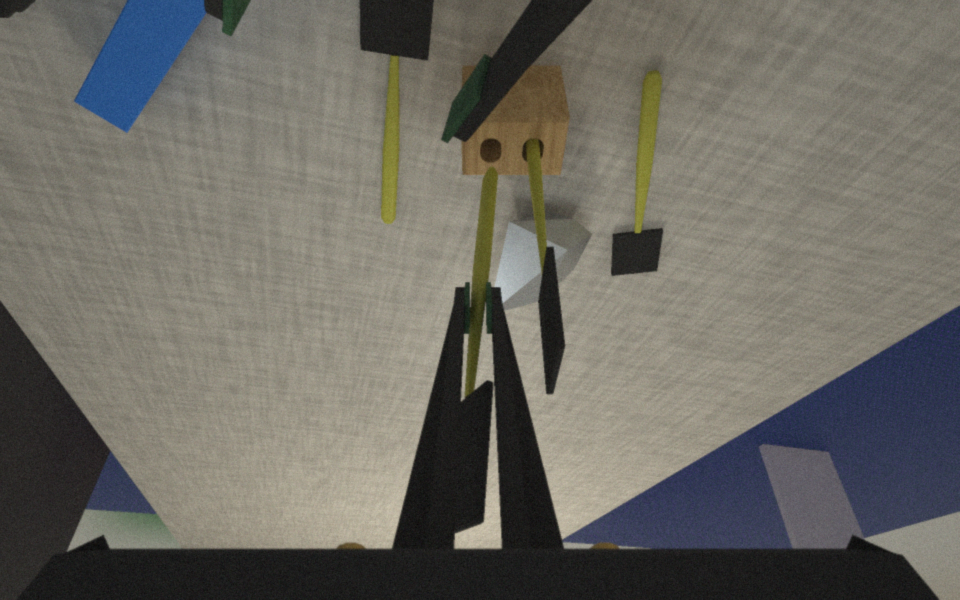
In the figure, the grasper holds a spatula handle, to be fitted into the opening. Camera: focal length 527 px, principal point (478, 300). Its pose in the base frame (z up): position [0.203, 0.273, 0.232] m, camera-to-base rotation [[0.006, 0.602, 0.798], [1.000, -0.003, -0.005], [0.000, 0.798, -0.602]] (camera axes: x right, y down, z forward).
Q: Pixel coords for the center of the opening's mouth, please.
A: (490, 150)
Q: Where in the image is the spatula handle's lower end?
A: (490, 171)
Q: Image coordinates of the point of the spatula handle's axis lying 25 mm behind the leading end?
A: (486, 213)
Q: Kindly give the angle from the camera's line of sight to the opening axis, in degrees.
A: 37
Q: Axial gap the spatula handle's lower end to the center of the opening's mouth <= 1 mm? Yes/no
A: no
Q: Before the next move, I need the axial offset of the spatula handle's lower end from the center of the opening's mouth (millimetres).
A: 9.8
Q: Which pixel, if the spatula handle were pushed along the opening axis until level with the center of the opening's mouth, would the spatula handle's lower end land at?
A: (490, 156)
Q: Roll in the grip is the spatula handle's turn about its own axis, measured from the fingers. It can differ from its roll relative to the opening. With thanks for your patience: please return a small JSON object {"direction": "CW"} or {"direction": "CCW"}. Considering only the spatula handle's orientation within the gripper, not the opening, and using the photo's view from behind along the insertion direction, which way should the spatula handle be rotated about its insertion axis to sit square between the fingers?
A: {"direction": "CCW"}
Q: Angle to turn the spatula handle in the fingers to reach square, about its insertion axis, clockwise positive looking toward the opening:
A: -26°
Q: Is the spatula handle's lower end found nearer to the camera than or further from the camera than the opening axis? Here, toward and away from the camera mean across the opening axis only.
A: further
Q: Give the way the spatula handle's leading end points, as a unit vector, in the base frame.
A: [-0.04, 0.08, -1.00]
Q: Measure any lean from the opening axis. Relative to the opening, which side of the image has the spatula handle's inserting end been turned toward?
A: Right
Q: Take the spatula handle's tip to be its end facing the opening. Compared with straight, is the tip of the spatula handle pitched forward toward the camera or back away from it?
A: The tip is pitched forward toward the camera.
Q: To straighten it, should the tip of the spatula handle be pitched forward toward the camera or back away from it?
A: The tip should be pitched back away from the camera.
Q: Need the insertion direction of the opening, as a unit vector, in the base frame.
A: [0.00, 0.00, -1.00]
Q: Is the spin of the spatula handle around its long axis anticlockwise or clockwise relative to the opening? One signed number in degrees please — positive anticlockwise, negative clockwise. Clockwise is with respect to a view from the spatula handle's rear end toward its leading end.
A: -26
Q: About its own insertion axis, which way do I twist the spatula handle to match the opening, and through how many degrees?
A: Counterclockwise, through 26 degrees.
